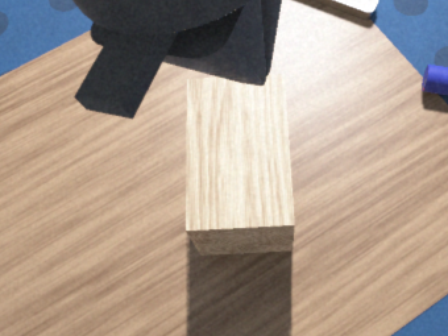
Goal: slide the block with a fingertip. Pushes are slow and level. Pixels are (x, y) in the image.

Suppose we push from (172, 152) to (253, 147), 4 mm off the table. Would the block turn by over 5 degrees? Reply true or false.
true
